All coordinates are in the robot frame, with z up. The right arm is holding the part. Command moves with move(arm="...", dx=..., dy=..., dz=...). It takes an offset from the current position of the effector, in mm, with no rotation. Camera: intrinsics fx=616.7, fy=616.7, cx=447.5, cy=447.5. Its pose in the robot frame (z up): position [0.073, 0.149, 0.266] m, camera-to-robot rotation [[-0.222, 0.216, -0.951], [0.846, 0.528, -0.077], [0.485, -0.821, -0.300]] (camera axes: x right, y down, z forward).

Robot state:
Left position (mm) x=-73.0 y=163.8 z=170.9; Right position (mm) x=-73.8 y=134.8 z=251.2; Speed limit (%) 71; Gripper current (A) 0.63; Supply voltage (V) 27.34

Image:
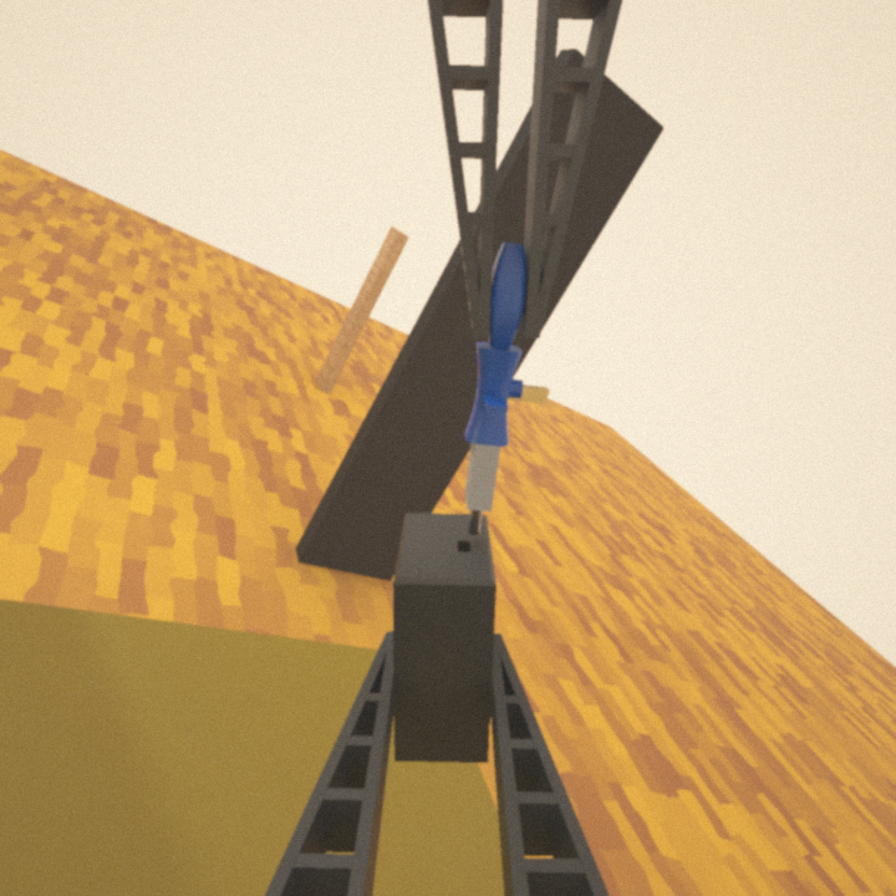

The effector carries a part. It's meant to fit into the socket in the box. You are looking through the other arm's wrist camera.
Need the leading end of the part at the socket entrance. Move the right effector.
move(arm="right", dx=3.9, dy=-0.1, dz=-3.5)
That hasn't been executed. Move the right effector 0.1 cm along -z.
move(arm="right", dx=0.0, dy=0.0, dz=-1.0)
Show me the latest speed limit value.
71%
